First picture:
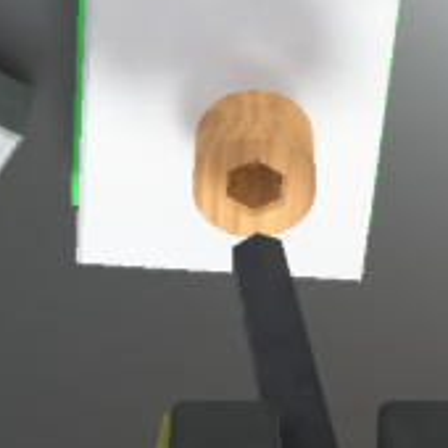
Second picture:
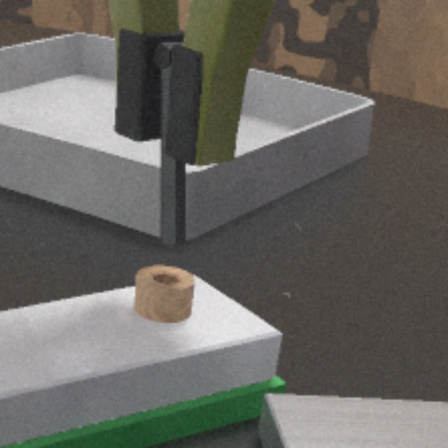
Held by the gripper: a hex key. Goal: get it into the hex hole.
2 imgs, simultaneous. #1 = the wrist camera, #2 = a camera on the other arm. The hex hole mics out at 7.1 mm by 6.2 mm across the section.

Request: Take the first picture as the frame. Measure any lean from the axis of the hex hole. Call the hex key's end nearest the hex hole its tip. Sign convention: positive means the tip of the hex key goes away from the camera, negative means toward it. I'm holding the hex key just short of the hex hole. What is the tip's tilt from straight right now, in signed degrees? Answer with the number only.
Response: -3

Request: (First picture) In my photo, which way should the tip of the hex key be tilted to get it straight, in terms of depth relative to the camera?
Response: Away from the camera

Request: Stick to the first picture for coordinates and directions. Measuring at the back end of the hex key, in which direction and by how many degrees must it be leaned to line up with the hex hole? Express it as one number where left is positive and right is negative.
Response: +11°

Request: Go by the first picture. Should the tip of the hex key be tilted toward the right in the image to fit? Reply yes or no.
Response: yes

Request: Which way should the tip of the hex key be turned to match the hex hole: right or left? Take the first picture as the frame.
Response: Right

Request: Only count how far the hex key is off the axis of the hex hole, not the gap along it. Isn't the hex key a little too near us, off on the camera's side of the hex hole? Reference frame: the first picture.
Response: No

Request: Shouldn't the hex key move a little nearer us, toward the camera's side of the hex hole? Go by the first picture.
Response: Yes
